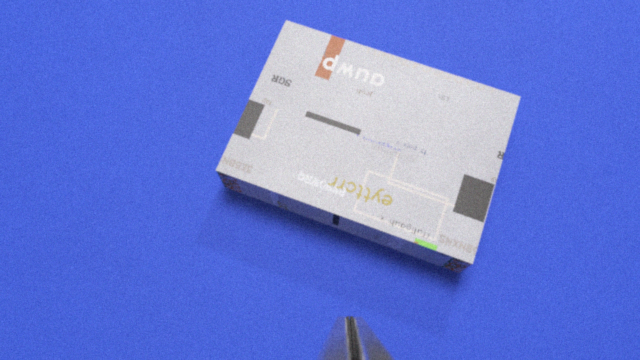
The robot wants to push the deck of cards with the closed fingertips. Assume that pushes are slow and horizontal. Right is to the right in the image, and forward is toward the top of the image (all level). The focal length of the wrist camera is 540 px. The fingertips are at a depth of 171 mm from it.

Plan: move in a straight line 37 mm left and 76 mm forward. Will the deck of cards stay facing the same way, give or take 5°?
No

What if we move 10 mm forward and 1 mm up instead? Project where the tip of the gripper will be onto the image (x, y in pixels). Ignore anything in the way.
[349, 295]

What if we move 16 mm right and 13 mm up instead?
[406, 324]
